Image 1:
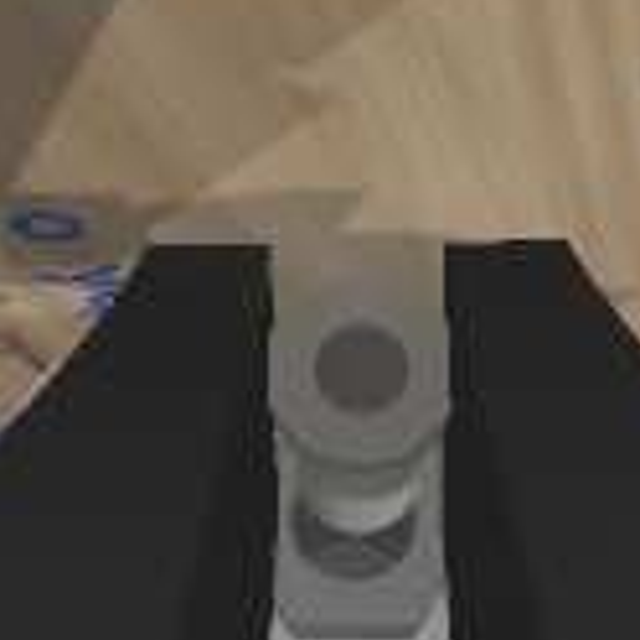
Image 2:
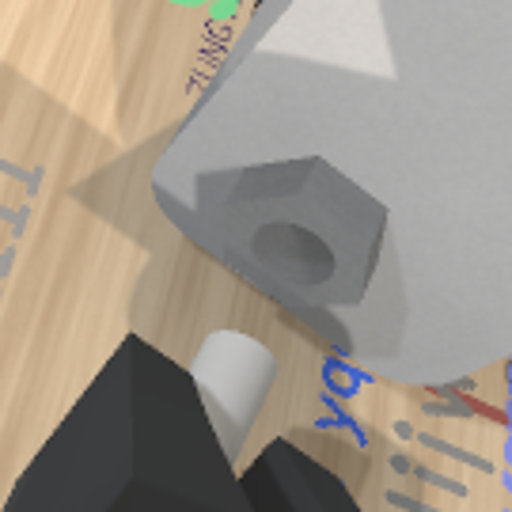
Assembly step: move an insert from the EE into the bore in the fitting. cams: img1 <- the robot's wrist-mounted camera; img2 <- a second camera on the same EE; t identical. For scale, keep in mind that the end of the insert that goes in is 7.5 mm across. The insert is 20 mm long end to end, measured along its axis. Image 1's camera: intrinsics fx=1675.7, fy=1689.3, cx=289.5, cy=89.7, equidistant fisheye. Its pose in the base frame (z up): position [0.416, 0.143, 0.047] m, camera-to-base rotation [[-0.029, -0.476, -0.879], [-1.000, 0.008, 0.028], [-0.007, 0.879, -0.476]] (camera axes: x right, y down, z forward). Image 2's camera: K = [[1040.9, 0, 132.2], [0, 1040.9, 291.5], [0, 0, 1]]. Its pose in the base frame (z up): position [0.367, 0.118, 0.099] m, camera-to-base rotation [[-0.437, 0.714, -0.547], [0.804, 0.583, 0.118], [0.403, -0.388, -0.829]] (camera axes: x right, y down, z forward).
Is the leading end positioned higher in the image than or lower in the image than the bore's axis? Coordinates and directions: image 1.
lower
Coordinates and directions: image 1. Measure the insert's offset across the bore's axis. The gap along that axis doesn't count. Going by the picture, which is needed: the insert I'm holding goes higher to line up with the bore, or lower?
higher
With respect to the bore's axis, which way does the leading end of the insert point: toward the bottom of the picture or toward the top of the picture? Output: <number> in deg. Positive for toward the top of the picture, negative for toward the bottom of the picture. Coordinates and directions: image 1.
0
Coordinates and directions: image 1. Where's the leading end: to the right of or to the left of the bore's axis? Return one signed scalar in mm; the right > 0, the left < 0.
+0.2
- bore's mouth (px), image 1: (353, 519)
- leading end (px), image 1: (357, 474)
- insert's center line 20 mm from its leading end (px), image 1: (361, 371)
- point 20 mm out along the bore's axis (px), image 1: (355, 439)
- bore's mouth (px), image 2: (292, 254)
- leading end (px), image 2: (240, 357)
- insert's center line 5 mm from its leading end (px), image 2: (219, 398)
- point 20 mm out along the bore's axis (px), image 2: (216, 404)
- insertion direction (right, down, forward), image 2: [0.44, -0.71, 0.55]
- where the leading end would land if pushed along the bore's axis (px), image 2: (295, 250)
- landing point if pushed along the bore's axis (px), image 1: (355, 529)
